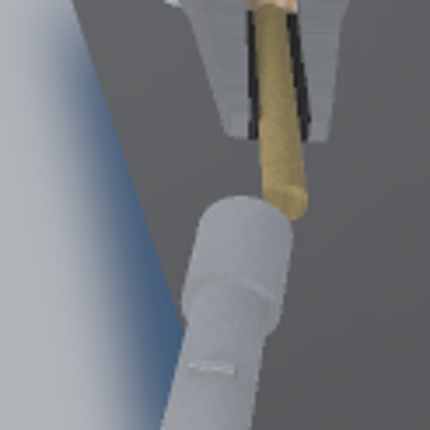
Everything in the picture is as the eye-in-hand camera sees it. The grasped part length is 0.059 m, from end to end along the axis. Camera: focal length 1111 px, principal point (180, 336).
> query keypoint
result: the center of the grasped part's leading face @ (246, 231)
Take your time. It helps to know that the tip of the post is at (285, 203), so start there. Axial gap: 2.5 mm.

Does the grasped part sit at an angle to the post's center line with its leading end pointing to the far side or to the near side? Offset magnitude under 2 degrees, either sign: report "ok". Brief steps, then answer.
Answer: Leading end at (246, 231)
30 mm back along its center line: (212, 395)
If it were straight, that would be at (251, 371)
The difference has a component of 25.9 px to the far side
At about 6.26 px/mm, that's 25.9 / 6.26 = 4.1 mm
Its tail end leans asin(4.1 / 30) = 8° that way, so its leading end points to the near side
Answer: Near side

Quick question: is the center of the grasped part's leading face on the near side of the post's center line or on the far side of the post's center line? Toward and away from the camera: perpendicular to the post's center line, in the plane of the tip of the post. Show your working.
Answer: Leading end at (246, 231), post at (285, 203)
Gap along the axis ≈ 2.5 mm
Pushed straight on, it lands at (245, 221)
Its miss has a component of 14.9 px to the far side
Scale that way ≈ 6.03 px/mm
Offset = 14.9 / 6.03 = 2.5 mm
Answer: Far side

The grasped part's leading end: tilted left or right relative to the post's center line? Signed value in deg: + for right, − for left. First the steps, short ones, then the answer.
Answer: Leading end at (246, 231)
30 mm back along its center line: (212, 395)
If it were straight, that would be at (251, 371)
The difference has a component of 41.0 px left
At about 8.33 px/mm, that's 41.0 / 8.33 = 4.9 mm
Its tail end leans asin(4.9 / 30) = 9° that way, so its leading end points right
Answer: 9

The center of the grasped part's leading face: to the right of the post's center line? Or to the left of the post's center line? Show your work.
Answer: Leading end at (246, 231), post at (285, 203)
Gap along the axis ≈ 2.5 mm
Pushed straight on, it lands at (245, 221)
Its miss has a component of 41.2 px left
Scale that way ≈ 7.15 px/mm
Offset = 41.2 / 7.15 = 5.8 mm
Answer: Left
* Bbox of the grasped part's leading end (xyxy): [200, 194, 292, 265]
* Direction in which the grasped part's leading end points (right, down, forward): [0.17, -0.73, 0.66]
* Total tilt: 12 degrees
